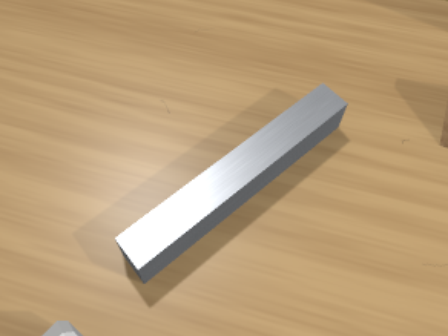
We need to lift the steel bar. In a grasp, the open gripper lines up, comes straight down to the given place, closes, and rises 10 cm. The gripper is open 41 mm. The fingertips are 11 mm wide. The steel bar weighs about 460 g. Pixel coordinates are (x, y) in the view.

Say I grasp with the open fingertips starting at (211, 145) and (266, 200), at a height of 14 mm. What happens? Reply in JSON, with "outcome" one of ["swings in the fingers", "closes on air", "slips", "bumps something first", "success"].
{"outcome": "success"}
